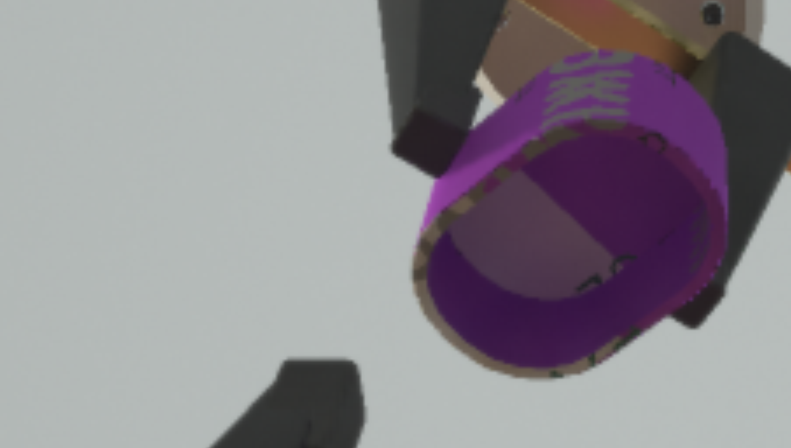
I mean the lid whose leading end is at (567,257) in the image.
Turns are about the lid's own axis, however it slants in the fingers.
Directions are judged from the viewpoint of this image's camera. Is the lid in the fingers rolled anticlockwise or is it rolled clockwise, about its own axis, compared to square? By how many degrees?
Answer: 15.1 deg clockwise
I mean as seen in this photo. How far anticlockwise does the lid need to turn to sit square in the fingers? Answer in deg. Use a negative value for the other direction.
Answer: 15.1
